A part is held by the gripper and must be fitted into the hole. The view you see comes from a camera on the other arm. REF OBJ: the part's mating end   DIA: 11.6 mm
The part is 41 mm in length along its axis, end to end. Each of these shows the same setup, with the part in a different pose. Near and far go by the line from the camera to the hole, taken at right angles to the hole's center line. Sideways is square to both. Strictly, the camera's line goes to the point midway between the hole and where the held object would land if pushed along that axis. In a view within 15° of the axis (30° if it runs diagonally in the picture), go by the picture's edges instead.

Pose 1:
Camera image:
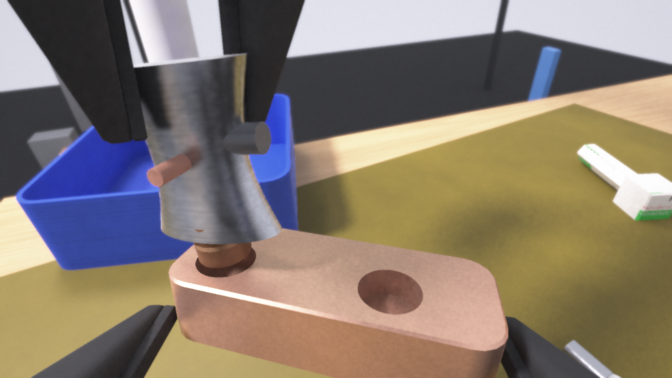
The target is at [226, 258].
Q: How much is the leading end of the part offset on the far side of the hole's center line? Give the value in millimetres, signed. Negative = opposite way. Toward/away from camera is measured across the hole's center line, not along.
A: 0.0

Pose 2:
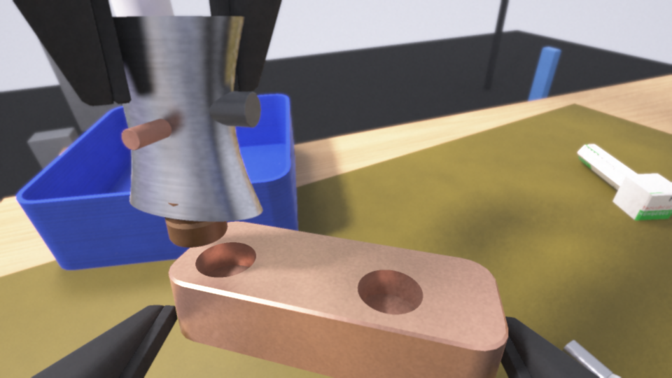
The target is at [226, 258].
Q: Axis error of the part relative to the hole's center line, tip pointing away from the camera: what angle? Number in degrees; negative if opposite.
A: -1
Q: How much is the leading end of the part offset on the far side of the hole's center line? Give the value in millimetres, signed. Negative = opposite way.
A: -0.7

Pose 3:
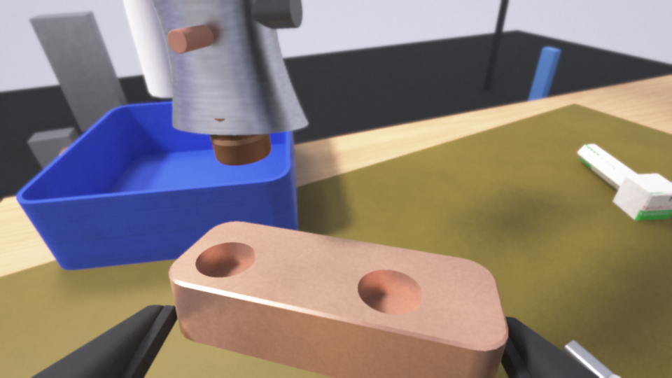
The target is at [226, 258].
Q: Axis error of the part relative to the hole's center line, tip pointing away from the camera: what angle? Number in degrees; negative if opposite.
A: 3
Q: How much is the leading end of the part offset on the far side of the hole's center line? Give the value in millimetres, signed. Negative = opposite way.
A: 2.3

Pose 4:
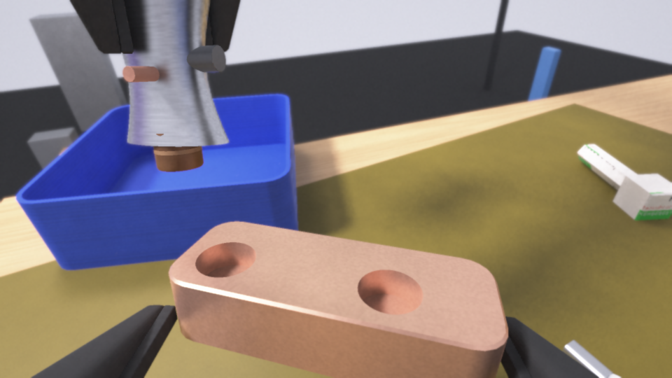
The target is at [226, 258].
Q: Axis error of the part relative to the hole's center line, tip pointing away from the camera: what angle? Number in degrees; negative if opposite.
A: -7
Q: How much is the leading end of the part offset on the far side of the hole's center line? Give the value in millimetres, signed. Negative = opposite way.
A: 26.4

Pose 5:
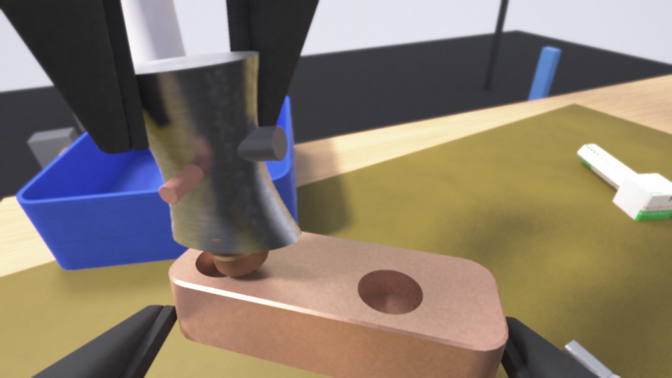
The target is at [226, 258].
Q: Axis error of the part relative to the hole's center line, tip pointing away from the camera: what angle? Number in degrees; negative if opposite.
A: 3
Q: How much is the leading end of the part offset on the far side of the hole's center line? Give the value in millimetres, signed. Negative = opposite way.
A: -4.0

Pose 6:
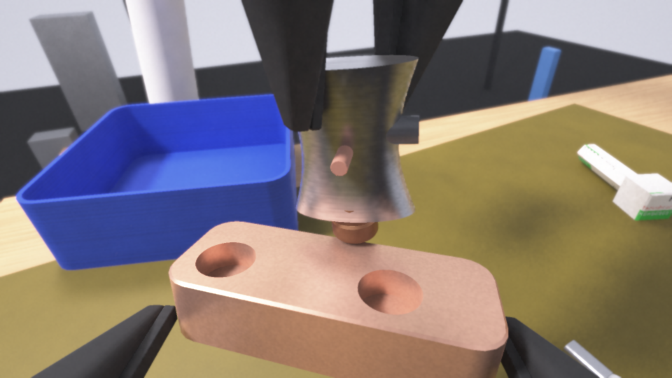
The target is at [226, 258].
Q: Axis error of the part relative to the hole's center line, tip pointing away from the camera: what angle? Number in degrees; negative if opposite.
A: 5
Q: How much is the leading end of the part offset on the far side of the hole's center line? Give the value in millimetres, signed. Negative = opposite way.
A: 7.5

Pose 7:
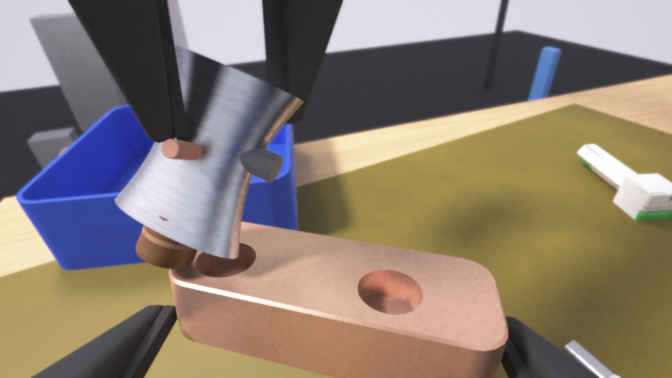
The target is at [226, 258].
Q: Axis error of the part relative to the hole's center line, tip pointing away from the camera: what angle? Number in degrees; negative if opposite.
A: -7

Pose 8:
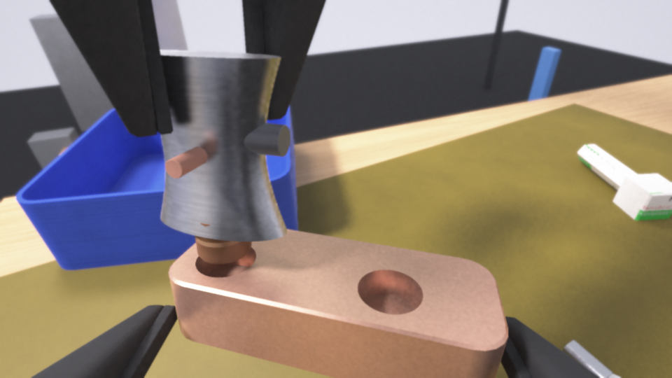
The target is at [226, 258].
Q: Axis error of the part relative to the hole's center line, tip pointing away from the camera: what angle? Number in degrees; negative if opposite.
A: 0
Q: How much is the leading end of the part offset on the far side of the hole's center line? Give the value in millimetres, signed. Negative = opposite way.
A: 0.0
